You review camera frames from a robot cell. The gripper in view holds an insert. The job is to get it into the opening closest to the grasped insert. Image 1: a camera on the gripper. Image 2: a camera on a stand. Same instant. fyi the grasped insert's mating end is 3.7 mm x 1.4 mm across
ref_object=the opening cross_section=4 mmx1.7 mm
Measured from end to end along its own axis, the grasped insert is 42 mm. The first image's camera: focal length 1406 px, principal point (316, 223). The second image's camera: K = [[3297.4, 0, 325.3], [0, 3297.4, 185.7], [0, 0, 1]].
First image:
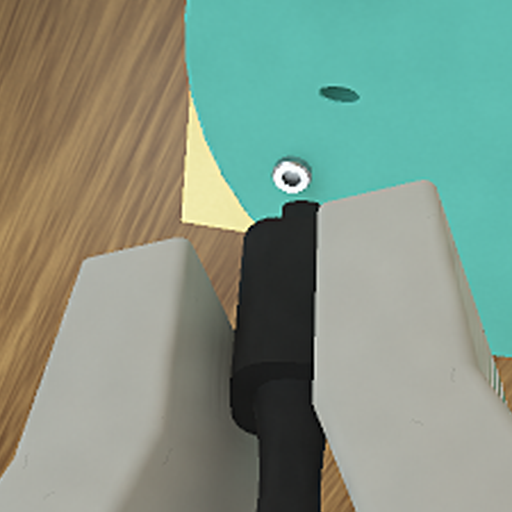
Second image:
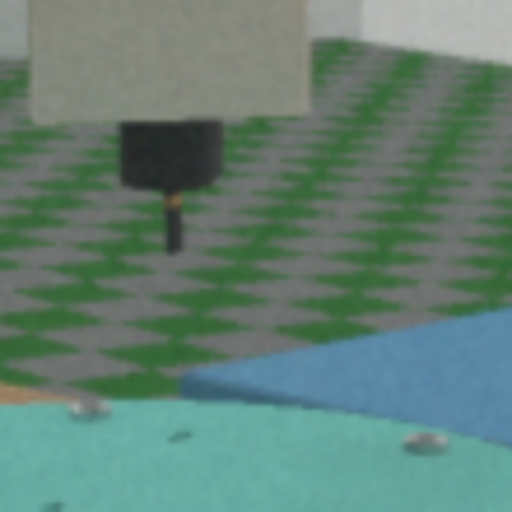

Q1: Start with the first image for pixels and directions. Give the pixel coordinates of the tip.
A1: (302, 206)
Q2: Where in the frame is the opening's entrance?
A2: (340, 95)
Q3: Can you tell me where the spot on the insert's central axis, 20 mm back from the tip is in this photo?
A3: (295, 363)
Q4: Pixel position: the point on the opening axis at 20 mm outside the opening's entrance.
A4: (315, 219)
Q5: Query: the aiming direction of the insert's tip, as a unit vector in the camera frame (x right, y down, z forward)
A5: [0.02, -0.64, 0.77]
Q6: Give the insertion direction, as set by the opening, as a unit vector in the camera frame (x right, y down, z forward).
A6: [0.12, -0.62, 0.78]
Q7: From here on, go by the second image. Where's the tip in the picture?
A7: (174, 250)
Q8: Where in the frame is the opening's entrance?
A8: (177, 436)
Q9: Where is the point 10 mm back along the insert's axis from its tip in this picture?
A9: (171, 143)
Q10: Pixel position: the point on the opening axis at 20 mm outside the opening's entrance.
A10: (180, 220)
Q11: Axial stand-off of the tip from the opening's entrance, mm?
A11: 17 mm
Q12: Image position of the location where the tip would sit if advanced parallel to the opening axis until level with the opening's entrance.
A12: (171, 431)
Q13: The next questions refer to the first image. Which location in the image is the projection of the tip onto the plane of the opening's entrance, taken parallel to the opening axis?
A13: (324, 103)
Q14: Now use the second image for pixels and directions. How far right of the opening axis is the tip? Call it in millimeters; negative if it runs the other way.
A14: -1
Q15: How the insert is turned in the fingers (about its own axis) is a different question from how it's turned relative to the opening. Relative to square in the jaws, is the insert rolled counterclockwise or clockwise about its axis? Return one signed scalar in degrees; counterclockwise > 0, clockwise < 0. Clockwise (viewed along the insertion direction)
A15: -18
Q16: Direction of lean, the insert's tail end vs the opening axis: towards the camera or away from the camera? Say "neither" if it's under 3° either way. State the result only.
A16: towards
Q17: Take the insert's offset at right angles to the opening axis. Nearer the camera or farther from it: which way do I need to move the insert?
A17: Nearer the camera.
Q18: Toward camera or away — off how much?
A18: 2 mm away from the camera.
